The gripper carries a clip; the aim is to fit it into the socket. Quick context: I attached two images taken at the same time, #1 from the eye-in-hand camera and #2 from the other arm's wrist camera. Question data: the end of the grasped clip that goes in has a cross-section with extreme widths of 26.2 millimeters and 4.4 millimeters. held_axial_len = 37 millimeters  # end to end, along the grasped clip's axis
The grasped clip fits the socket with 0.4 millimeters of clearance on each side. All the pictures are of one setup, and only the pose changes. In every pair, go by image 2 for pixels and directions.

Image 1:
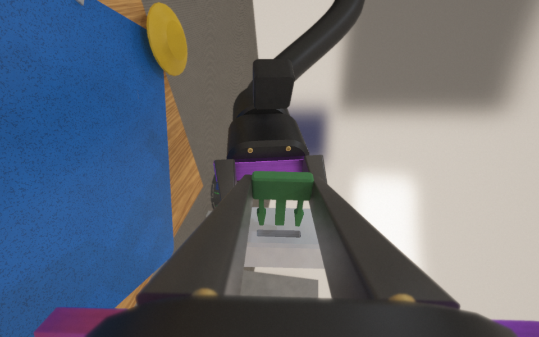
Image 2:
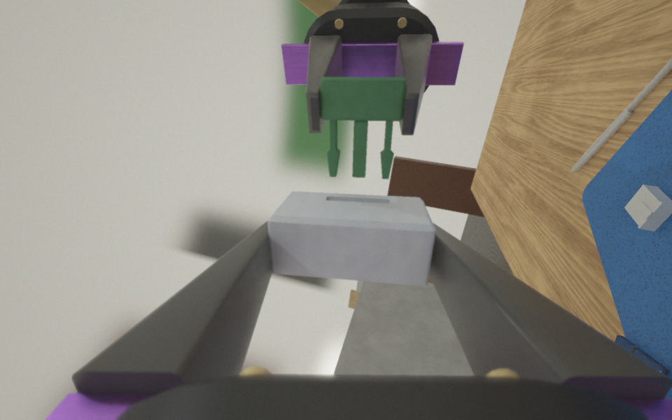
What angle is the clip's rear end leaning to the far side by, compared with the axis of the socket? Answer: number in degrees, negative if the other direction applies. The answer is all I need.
0.0
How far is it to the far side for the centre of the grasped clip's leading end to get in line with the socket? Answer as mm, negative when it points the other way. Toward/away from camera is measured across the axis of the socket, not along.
0.0
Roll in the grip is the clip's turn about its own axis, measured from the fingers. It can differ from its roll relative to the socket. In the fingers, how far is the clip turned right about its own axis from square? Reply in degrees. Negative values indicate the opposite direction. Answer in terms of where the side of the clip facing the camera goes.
0.0
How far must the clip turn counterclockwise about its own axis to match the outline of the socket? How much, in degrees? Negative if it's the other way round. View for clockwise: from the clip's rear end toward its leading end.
0.0
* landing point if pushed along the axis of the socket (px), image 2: (358, 199)

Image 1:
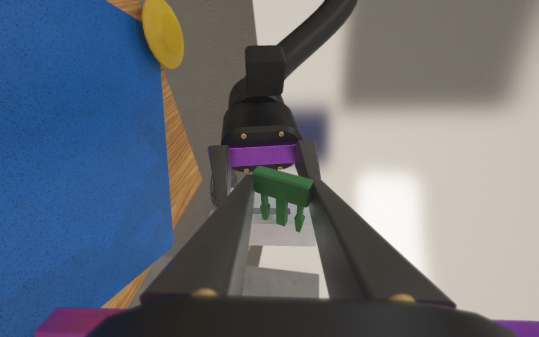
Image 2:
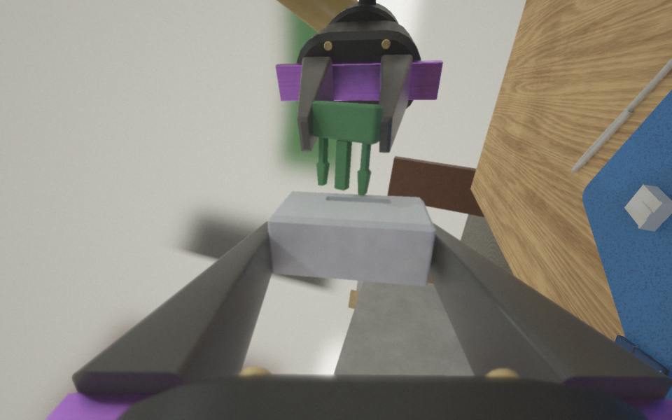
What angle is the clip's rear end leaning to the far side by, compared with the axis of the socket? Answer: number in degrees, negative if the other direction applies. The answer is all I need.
-0.1
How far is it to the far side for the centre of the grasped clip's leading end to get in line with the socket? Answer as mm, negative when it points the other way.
-10.6
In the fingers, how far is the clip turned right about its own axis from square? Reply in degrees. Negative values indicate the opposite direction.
-24.4
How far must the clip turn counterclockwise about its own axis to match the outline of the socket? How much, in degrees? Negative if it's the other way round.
24.4
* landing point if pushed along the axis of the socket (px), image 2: (341, 191)

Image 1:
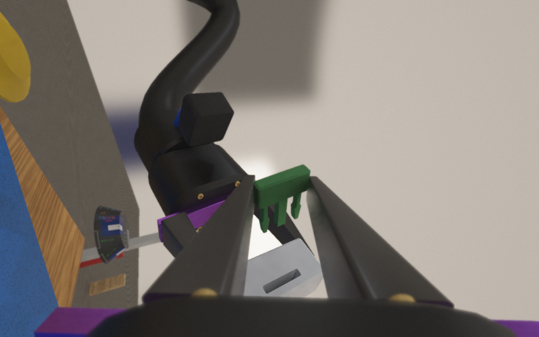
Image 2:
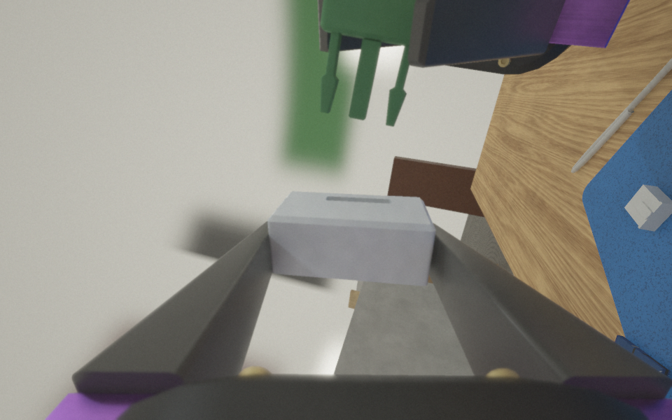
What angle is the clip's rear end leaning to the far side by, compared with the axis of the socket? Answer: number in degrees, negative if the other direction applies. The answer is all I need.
-3.7
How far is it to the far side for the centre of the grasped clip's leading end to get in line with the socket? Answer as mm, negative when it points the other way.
17.7
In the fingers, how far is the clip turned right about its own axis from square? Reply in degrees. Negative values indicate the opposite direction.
30.1
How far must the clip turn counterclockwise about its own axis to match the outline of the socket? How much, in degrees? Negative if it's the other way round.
2.3
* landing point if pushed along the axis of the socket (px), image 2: (353, 216)

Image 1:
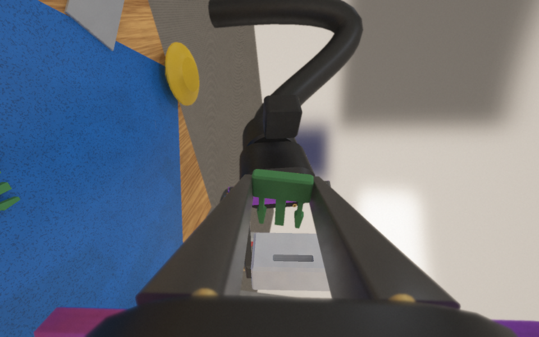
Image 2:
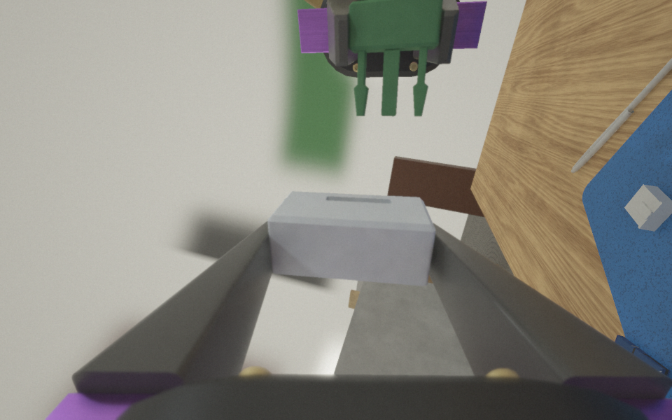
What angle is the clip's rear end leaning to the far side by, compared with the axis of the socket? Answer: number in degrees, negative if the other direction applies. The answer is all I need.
4.0
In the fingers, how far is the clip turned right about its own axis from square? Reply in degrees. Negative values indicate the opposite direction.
-7.2
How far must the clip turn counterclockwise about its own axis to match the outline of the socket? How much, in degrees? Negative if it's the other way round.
7.2
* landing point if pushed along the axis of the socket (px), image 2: (382, 200)

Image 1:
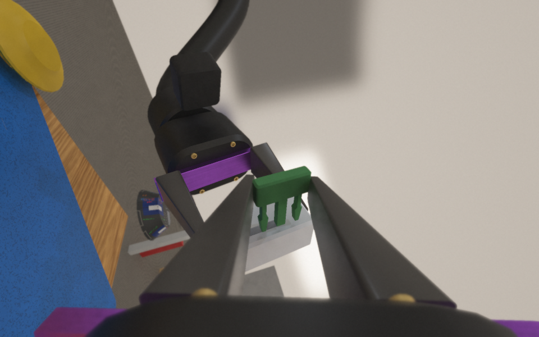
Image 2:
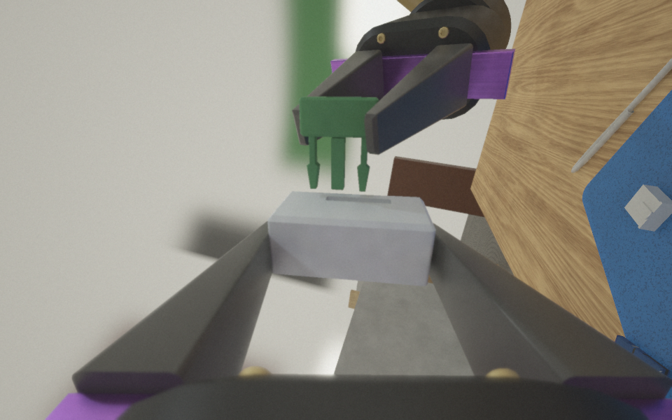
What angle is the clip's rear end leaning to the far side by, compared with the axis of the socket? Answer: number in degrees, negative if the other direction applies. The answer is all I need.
0.0
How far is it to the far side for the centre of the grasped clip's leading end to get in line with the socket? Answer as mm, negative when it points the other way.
-3.9
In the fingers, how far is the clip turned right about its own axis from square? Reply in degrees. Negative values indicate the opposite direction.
24.6
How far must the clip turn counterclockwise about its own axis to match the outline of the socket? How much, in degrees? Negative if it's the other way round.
1.2
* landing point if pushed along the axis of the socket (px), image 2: (337, 196)

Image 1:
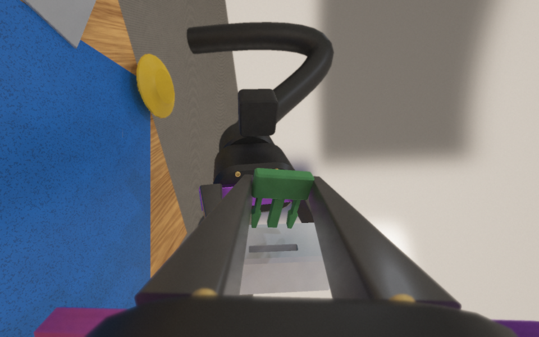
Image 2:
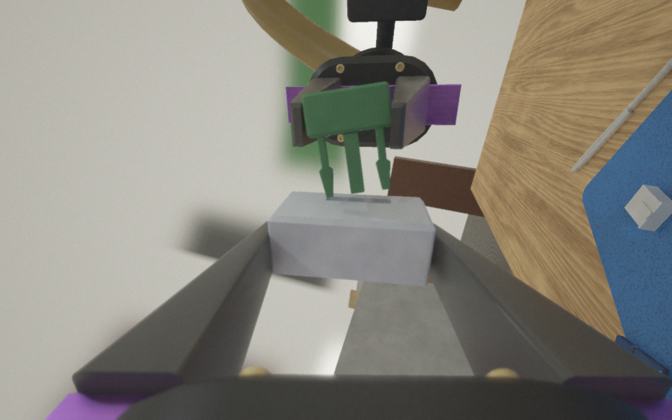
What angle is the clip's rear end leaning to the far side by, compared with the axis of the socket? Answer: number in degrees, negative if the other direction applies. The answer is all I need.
8.2
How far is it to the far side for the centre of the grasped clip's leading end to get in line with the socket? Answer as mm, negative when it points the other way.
10.7
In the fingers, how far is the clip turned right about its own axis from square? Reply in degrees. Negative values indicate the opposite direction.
9.7
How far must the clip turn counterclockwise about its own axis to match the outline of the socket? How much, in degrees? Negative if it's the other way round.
-6.0
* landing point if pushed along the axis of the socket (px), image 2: (357, 209)
